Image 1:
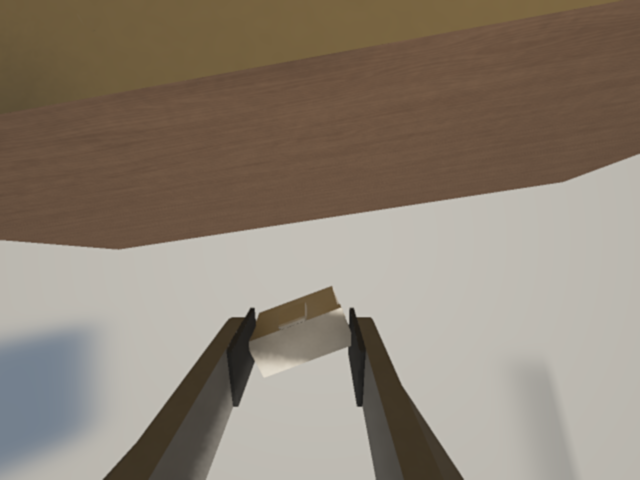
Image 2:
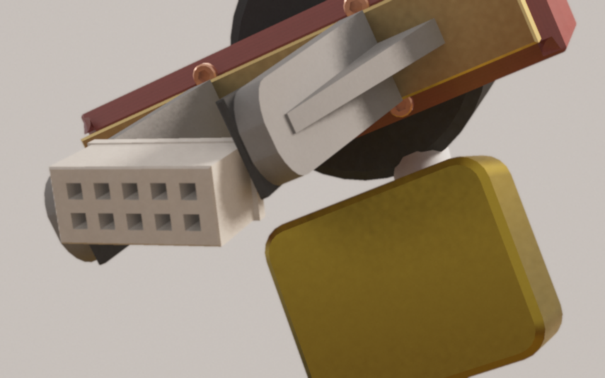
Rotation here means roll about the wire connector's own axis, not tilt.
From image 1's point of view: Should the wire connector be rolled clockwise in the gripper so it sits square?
Yes
